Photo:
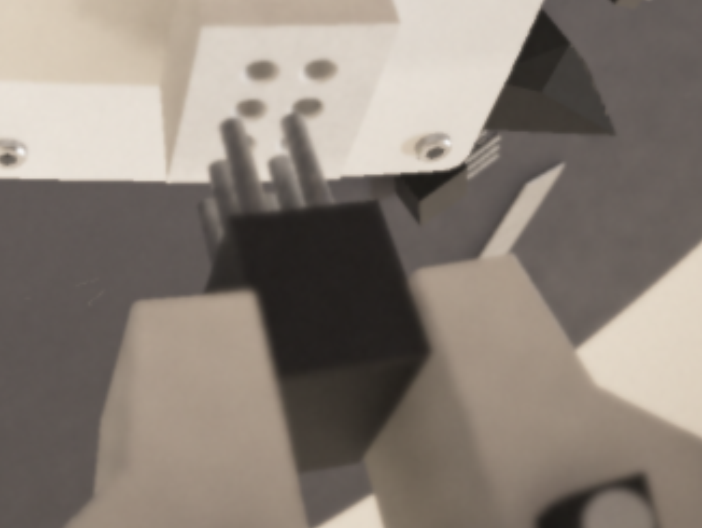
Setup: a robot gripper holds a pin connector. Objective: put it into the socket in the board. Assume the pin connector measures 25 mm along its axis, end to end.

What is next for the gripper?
Swing the pin connector's rear end 7° left and 3° farther from the camera, pivoting on its tip. Shift the pin connector 3 mm right and 2 mm farther from the camera. Then slide it straight in.

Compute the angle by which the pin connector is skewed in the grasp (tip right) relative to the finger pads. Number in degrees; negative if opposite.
0
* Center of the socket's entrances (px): (277, 110)
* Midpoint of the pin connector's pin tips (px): (249, 164)
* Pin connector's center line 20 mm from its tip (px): (305, 371)
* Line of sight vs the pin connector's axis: 52°

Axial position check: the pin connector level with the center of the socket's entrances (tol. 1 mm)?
No
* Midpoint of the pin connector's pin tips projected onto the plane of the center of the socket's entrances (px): (240, 105)
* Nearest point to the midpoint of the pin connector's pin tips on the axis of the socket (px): (287, 169)
